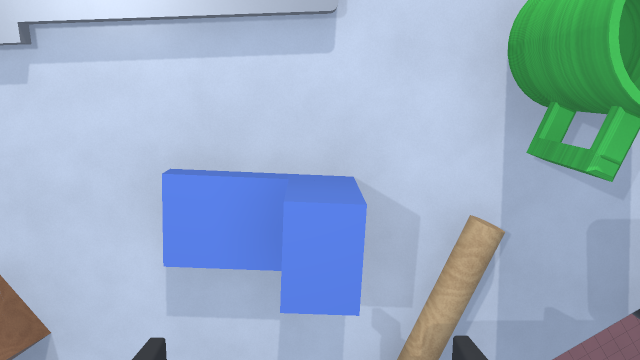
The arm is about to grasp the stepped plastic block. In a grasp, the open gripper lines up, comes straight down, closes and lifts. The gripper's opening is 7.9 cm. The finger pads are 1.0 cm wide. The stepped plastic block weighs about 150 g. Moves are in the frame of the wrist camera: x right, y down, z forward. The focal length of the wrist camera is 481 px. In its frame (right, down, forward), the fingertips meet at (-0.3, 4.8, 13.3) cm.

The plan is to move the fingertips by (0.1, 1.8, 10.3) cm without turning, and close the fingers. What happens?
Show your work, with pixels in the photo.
Open fingertips: (235, 314) and (396, 313)
Their height above the table: 4.6 cm
Way in: clear.
Between the pads: nothing. They close 0.4 cm to the side of it.
Answer: The fingers miss it, and close on air.
